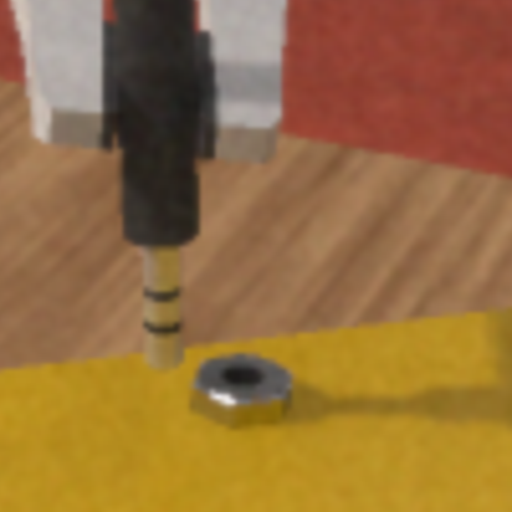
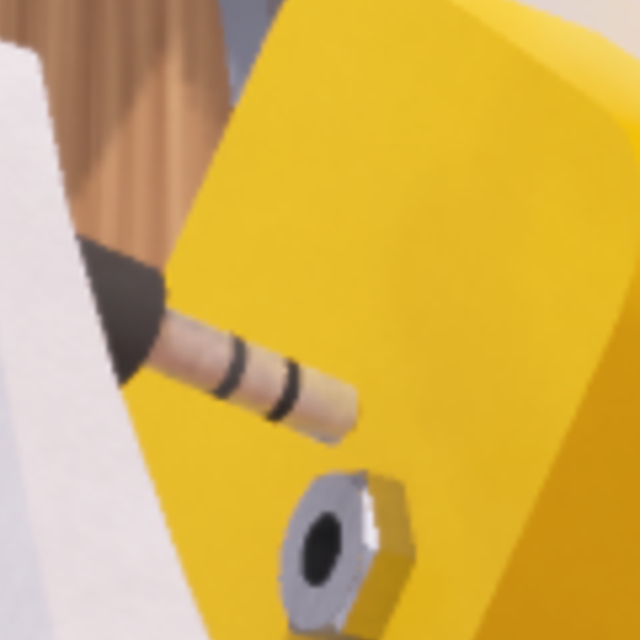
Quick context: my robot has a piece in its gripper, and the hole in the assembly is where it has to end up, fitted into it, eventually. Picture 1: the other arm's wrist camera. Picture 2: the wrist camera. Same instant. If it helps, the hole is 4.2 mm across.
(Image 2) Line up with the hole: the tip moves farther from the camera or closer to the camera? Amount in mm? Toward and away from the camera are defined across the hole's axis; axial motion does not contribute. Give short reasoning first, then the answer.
Image 2: tip at [347, 418], hole at [321, 550]
Image 1: tip at [164, 364], hole at [242, 376]
Let g be the gap along the axis, d the offset away from image 2's camera, and s the offset downward in image 2
s ≈ -7.2 mm
In image 2 it looks 0.4 mm out along the axis: 0.87 g + 0.5 d + 0.01 s = 0.4
In image 1 it looks 0.7 mm out along the axis: 0.88 g - 0.37 d + 0.29 s = 0.7
Solving: g = 2.1 mm, d = -2.6 mm
So: Farther, 2.6 mm
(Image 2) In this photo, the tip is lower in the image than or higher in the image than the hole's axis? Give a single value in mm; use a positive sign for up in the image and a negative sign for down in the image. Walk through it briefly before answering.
Tip at [347, 418], hole at [321, 550]
Gap along the axis ≈ 2.1 mm
Pushed straight in, it lands at [379, 429]
Its miss has a component of 132.9 px up in the image
Scale that way ≈ 18.39 px/mm
Offset = 132.9 / 18.39 = 7.2 mm
So: 7.2
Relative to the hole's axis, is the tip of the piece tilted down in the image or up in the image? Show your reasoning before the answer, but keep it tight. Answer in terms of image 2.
Tip at [347, 418]
10 mm back along its center line: [194, 353]
If it were straight, that would be at [191, 368]
The difference has a component of 14.4 px up in the image
At about 18.74 px/mm, that's 14.4 / 18.74 = 0.8 mm
Its back end leans asin(0.8 / 10) = 5° that way, so its tip points down in the image
So: Down
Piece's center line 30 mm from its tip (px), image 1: [156, 66]
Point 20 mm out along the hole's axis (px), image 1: [252, 181]
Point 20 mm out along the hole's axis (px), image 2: [6, 452]
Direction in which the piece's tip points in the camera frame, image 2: [0.87, 0.42, 0.27]
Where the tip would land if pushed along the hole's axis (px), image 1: [163, 384]
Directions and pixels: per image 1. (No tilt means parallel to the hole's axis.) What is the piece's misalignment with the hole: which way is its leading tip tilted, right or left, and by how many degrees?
Right, 3 degrees
